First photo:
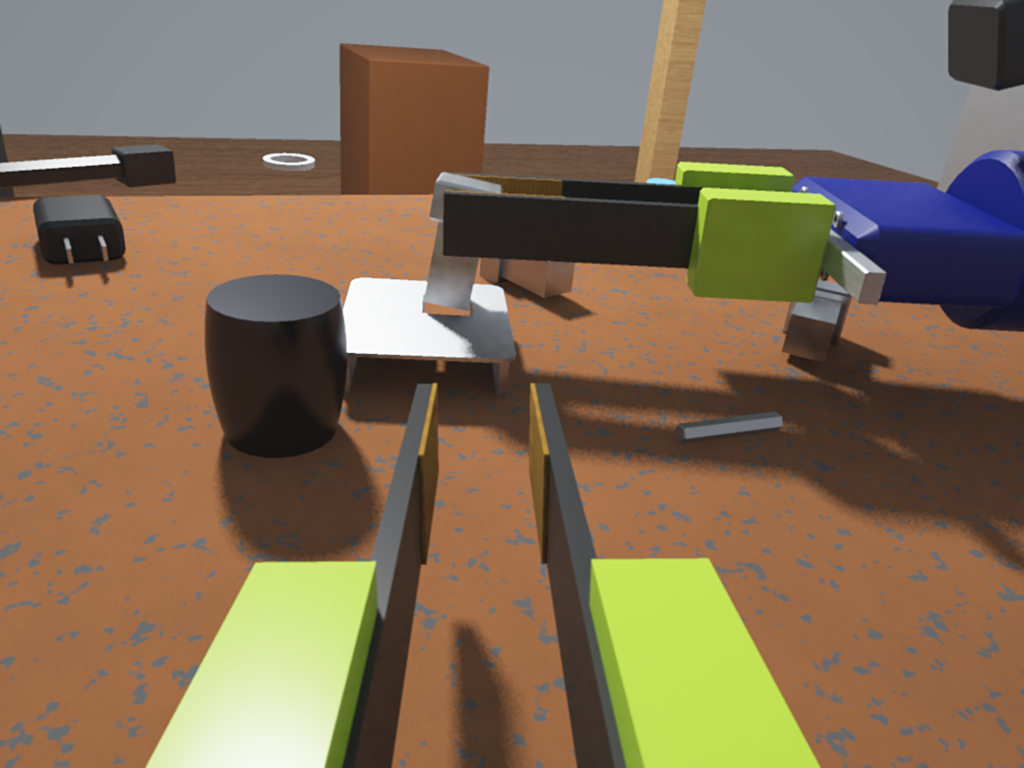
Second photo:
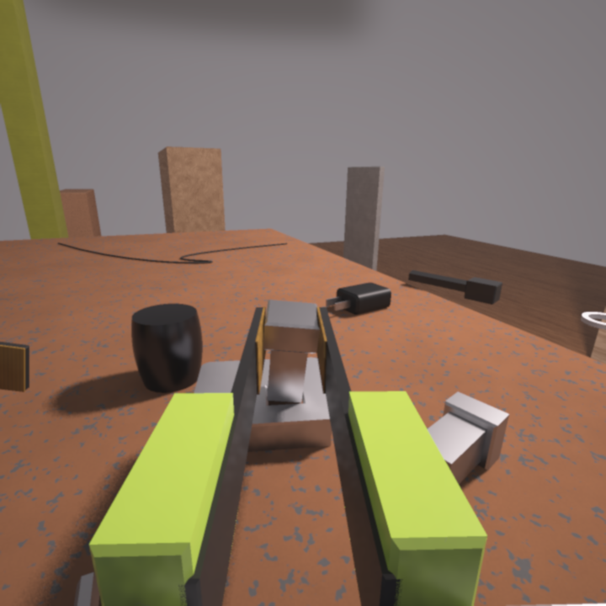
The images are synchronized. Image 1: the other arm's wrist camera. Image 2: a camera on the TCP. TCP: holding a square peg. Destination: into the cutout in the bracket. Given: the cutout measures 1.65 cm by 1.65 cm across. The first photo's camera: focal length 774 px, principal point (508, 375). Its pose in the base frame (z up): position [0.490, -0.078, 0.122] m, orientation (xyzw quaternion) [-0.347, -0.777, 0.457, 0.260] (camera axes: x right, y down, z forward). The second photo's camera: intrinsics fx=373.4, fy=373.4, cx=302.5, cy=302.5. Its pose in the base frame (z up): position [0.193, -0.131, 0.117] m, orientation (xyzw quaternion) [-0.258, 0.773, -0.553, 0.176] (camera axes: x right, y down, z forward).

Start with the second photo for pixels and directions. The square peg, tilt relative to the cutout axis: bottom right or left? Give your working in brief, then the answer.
Bottom at (284, 390)
30 mm back along its center line: (290, 337)
If it were straight, that would be at (284, 333)
The difference has a component of 5.6 px right
At about 2.21 px/mm, that's 5.6 / 2.21 = 2.5 mm
Its back end leans asin(2.5 / 30) = 5° that way, so its bottom points left
So: left

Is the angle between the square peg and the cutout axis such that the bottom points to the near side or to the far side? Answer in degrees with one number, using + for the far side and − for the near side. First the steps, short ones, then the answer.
If it were straight, the square peg would be seen about 58° from end-on
It's seen about 50° from end-on
Its back end leans 58 - 50 = 8° to the near side, so its bottom points to the far side
So: 8

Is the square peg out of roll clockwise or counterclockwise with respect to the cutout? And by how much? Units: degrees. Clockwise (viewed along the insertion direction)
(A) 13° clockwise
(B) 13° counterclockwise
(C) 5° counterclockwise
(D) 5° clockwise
D
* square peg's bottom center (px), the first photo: (447, 299)
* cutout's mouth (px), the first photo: (447, 304)
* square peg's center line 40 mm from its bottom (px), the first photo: (469, 190)
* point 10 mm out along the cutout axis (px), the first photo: (448, 279)
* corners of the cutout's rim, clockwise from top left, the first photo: (425, 295), (469, 297), (470, 314), (424, 312)
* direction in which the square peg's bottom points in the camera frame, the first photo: [-0.22, 0.91, 0.36]
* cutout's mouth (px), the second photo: (284, 393)
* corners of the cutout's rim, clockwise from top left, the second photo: (266, 385), (299, 383), (303, 402), (268, 404)
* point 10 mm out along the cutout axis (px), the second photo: (284, 375)
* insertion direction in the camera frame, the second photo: [-0.01, 0.95, 0.33]
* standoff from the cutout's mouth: 1.9 mm
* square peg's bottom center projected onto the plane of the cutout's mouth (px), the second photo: (284, 393)
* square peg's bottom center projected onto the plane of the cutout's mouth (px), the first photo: (447, 304)

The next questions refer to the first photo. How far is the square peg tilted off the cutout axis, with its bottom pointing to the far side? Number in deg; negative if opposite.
-5

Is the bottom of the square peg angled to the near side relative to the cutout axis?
yes

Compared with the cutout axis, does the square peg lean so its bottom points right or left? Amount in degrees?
left, 8°

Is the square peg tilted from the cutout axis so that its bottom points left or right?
left
